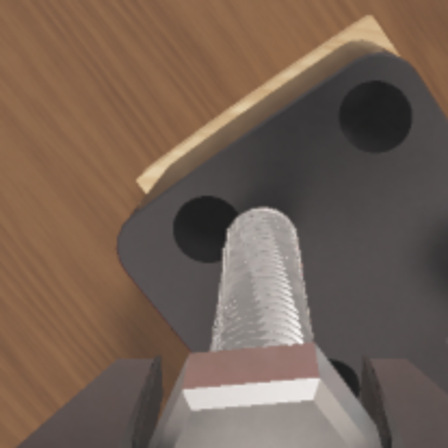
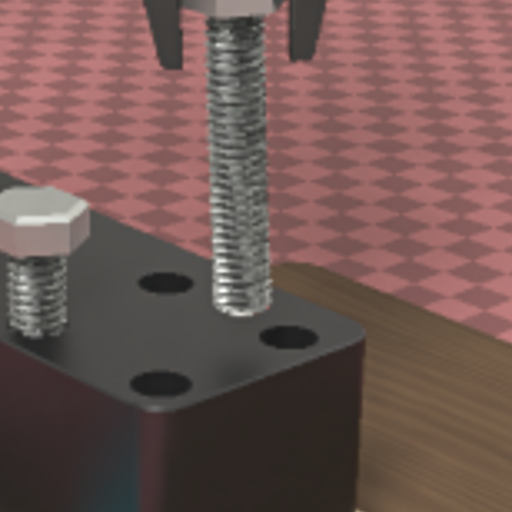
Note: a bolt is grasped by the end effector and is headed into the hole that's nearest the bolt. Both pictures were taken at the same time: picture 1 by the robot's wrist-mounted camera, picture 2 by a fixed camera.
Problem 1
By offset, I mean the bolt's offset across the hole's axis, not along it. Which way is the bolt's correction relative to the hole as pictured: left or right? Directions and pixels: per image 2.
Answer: Right

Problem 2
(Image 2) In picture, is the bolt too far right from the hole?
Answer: No

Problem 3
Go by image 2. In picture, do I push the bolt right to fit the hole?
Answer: Yes

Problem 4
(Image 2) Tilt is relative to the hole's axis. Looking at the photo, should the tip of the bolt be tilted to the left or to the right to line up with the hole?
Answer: To the left.

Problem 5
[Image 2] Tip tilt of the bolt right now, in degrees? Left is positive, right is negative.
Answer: -3°

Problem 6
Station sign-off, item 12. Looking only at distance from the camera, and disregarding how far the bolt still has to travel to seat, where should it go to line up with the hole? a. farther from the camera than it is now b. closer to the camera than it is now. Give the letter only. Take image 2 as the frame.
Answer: a

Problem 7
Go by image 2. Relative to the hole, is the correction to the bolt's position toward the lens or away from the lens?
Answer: Away from the lens
